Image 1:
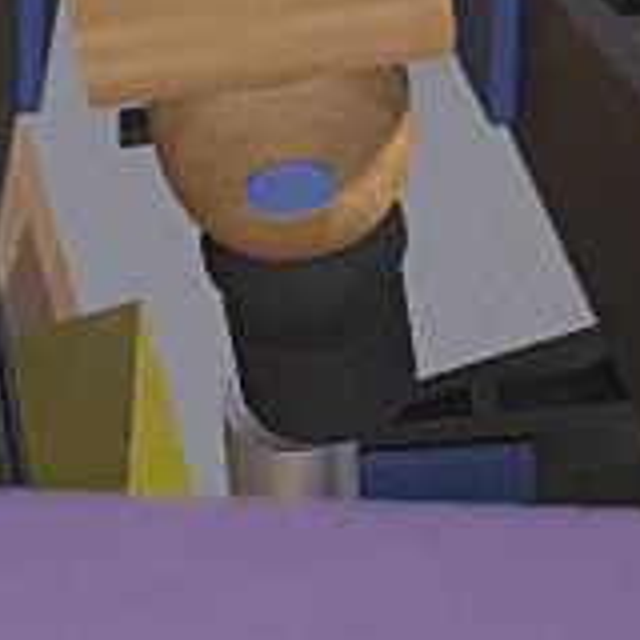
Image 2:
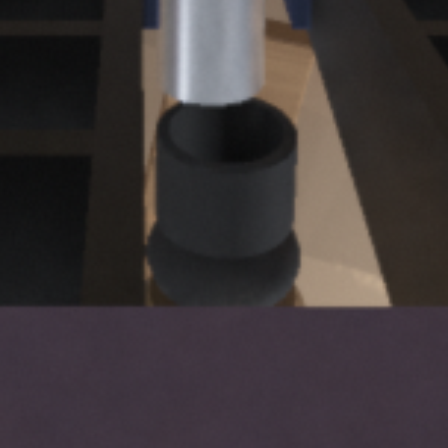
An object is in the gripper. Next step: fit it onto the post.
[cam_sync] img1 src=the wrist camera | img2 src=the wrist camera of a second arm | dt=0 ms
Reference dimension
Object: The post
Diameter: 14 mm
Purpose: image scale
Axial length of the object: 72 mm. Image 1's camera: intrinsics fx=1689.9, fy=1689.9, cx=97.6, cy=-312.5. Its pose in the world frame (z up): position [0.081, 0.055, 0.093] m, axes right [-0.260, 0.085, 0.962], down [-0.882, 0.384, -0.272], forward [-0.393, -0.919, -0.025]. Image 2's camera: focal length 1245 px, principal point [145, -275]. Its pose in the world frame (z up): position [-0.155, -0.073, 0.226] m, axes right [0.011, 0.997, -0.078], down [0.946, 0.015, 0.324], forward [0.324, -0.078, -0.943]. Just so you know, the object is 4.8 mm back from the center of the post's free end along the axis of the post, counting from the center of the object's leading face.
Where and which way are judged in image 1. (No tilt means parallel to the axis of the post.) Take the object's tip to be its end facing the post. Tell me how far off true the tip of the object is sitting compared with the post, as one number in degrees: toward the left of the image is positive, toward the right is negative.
-6°
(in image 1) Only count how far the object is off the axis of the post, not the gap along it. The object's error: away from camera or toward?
Toward the camera.
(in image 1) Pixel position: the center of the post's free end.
[288, 398]
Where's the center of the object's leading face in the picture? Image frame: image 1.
[328, 375]
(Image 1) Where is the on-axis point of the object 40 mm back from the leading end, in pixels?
[269, 52]
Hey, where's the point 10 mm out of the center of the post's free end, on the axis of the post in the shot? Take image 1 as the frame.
[284, 324]
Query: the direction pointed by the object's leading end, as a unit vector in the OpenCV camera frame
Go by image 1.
[0.19, 0.91, 0.38]
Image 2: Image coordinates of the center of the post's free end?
[209, 80]
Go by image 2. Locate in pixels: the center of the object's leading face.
[226, 129]
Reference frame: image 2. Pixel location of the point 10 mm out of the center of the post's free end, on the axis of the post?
[208, 151]
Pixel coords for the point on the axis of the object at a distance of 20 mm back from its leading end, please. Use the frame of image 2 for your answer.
[222, 263]
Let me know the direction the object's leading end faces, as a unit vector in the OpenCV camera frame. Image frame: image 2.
[0.01, -0.97, -0.25]
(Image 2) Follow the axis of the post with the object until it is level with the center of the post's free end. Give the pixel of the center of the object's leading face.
[227, 94]
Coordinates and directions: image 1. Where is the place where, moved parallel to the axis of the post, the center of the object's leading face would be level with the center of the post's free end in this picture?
[329, 410]
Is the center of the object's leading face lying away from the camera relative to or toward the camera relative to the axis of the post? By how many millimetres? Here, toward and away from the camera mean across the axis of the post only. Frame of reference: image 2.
toward, 4 mm
